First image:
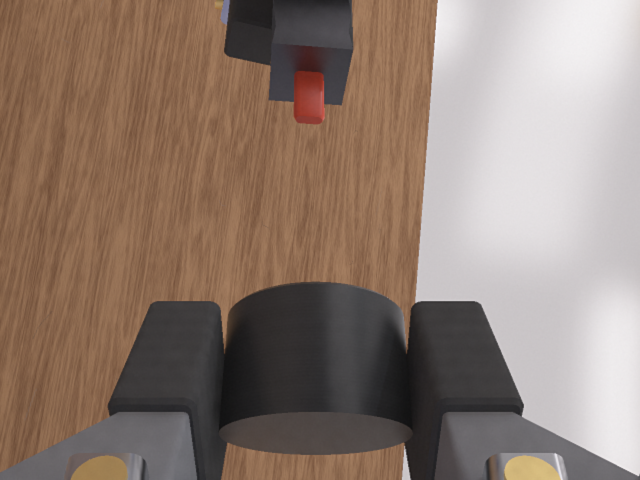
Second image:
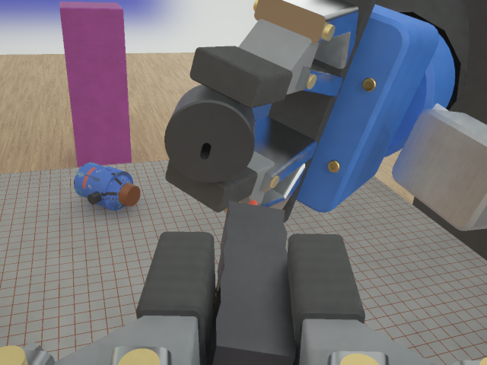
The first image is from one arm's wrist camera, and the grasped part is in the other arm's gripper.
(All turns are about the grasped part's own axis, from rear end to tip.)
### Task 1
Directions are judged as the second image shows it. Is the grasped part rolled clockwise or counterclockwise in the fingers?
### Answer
clockwise
